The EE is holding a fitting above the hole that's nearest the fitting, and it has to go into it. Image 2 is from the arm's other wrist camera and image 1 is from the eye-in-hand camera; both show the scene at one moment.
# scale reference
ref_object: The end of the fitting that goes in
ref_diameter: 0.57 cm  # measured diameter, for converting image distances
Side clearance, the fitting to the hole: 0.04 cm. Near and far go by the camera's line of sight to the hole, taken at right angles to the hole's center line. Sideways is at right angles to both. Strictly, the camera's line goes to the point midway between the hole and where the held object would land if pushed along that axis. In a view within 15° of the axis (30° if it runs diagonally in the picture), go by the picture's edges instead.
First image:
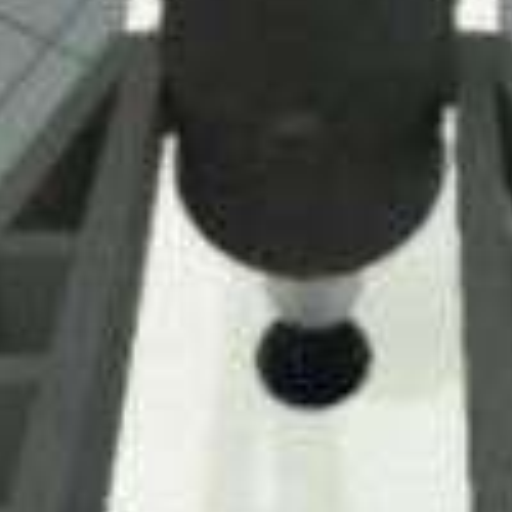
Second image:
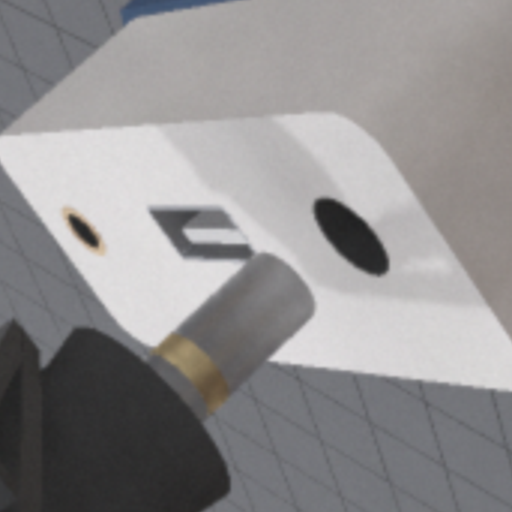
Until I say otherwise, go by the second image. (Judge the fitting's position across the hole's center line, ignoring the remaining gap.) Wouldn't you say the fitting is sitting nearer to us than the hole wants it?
No

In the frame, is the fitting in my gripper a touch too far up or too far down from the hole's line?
up

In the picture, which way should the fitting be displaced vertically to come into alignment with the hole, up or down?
Down

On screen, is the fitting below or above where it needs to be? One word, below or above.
above
